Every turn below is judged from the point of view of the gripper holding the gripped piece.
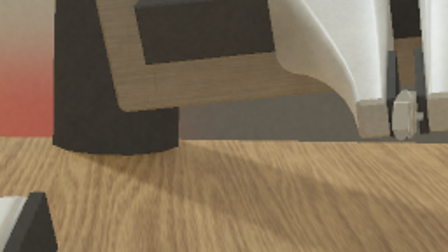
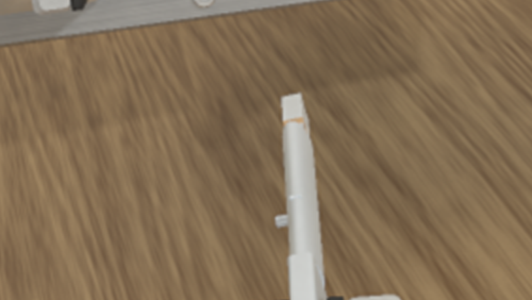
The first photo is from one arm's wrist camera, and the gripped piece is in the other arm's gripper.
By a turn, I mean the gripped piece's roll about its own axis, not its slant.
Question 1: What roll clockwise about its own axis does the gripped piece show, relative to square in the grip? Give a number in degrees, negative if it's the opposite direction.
-10
